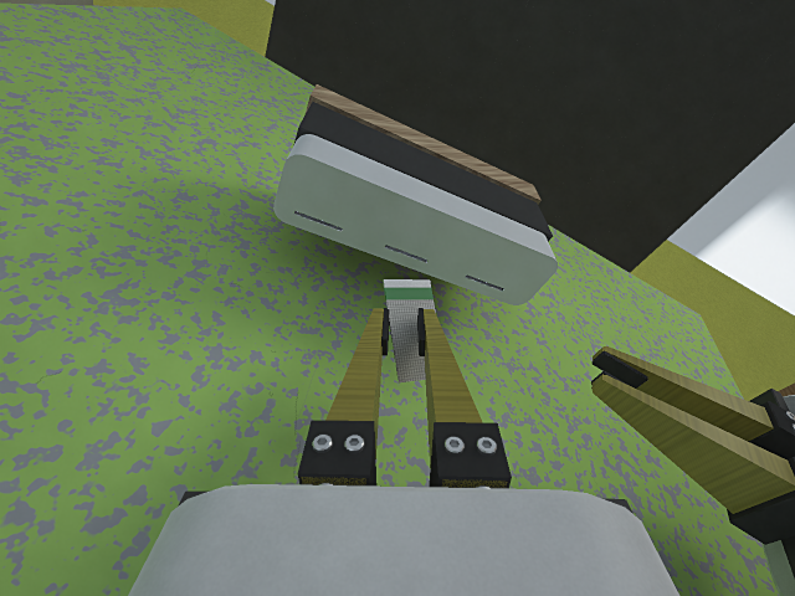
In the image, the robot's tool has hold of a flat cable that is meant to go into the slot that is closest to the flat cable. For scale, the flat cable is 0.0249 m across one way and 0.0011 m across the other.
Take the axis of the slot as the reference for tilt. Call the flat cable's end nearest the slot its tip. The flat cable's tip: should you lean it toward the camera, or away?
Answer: away
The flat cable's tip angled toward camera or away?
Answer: toward
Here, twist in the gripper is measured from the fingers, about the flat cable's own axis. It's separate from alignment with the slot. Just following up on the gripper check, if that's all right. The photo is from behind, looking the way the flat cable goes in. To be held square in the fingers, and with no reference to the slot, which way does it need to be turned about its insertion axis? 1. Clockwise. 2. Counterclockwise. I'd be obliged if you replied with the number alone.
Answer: 2
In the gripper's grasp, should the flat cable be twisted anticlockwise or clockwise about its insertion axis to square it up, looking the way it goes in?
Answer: Anticlockwise
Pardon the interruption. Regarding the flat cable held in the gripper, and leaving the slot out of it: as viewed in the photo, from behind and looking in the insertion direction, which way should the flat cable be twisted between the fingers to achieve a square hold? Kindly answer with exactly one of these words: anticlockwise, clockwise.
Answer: anticlockwise
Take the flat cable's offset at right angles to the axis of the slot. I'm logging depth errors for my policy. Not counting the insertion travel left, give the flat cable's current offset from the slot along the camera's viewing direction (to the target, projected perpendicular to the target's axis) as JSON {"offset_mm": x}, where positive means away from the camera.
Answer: {"offset_mm": -9.9}
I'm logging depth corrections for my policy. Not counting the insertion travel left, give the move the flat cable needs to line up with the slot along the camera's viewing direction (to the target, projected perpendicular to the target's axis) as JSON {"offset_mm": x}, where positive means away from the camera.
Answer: {"offset_mm": 9.9}
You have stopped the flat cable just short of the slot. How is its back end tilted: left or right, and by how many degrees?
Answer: Right, 9°
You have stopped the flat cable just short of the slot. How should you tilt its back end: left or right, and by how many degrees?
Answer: Left, 9°
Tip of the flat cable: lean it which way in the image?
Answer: Right
